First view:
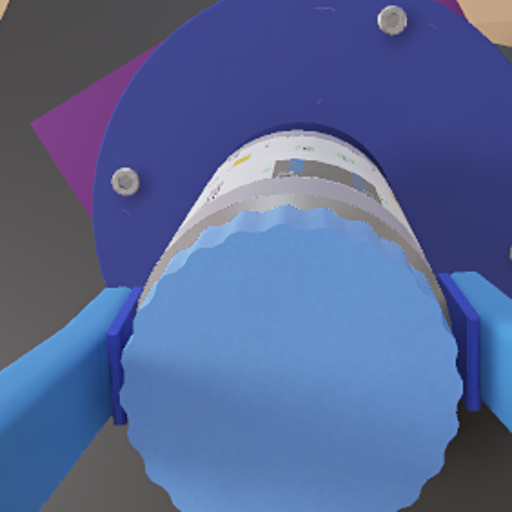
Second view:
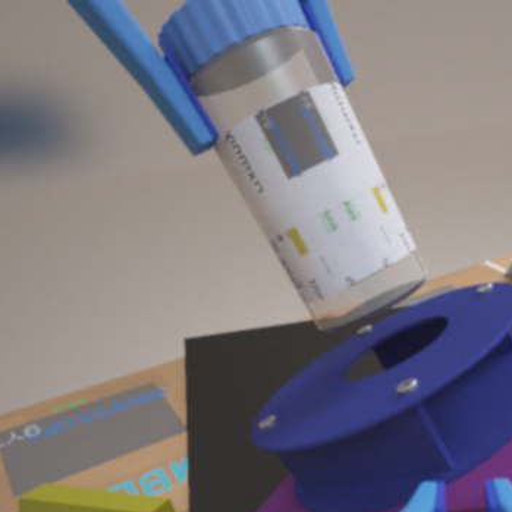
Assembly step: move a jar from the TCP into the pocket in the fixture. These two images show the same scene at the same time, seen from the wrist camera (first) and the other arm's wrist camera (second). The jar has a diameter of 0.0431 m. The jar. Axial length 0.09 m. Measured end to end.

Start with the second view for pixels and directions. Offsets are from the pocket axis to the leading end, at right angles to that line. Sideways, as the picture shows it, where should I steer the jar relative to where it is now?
Further left
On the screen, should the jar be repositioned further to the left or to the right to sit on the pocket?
It should be repositioned further to the left.
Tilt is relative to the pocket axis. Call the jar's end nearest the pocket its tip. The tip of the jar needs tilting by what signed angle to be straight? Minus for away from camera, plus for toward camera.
-1.5°
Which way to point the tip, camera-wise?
Away from the camera.
